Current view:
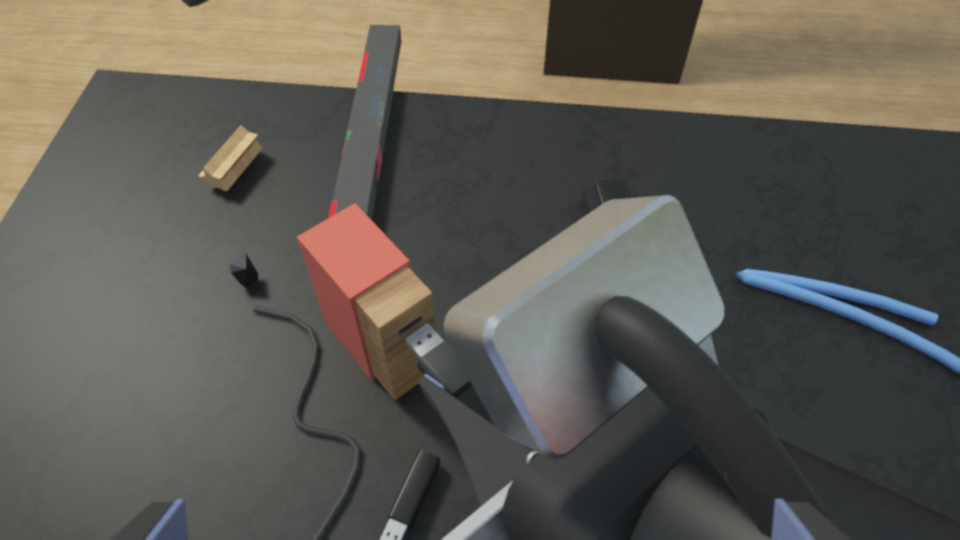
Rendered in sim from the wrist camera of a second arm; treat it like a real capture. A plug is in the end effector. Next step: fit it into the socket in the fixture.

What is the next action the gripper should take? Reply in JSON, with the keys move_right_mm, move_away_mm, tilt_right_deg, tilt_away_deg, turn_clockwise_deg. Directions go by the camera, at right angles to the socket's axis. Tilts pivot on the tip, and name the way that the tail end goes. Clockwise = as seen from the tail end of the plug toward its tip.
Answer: {"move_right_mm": 0.2, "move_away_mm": -0.1, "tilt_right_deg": 0, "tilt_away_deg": 0, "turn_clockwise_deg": 0}
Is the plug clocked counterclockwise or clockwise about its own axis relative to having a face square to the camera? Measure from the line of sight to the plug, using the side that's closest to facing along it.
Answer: Clockwise
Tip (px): (416, 333)
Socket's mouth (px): (410, 325)
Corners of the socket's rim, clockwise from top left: (398, 331), (421, 315), (422, 320), (399, 336)
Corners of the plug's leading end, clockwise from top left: (404, 338), (427, 322), (428, 328), (405, 343)
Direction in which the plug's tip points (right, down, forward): [-0.64, -0.63, 0.44]
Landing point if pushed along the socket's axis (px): (410, 326)
